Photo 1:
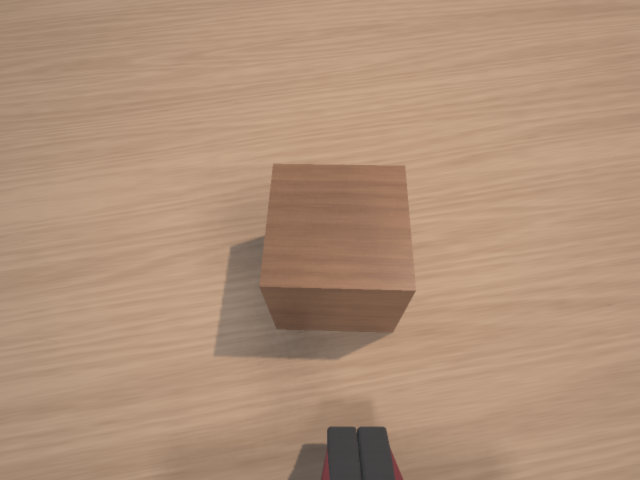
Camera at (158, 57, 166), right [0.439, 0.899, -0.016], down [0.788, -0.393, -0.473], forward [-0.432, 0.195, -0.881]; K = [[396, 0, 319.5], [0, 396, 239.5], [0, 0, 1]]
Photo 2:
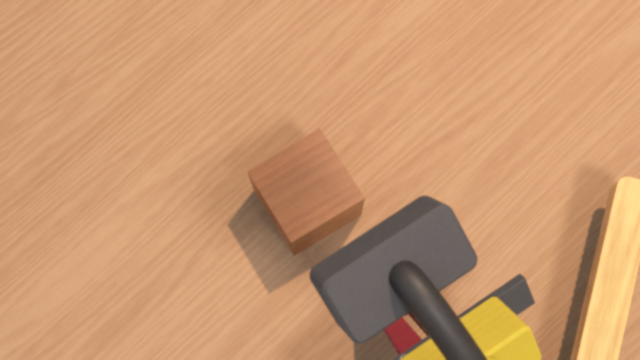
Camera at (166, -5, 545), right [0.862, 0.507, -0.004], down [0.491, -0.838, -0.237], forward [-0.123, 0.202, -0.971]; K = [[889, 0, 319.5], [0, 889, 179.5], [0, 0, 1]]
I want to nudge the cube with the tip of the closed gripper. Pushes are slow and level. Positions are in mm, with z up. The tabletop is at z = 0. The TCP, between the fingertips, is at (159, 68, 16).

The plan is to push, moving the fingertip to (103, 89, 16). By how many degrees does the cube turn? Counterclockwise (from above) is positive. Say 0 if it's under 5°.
0
